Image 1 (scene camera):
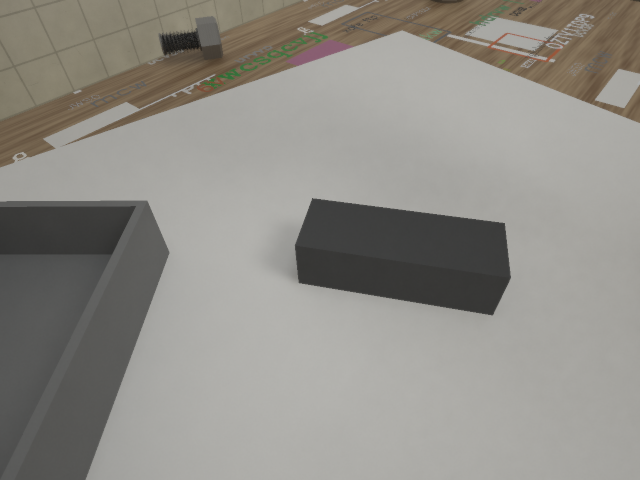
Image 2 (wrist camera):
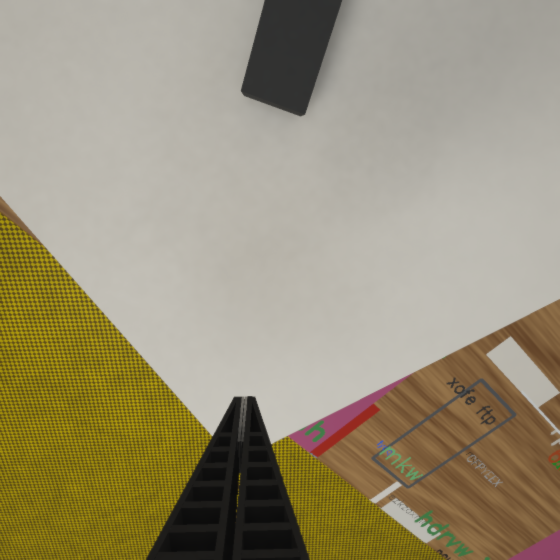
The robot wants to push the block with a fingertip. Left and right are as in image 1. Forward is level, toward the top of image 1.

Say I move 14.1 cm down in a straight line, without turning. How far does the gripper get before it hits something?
About 12.0 cm
